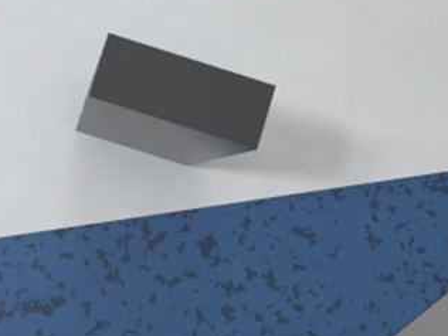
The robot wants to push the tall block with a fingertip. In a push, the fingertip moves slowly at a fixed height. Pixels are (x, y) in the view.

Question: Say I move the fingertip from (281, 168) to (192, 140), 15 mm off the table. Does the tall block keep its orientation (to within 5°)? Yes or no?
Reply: Yes
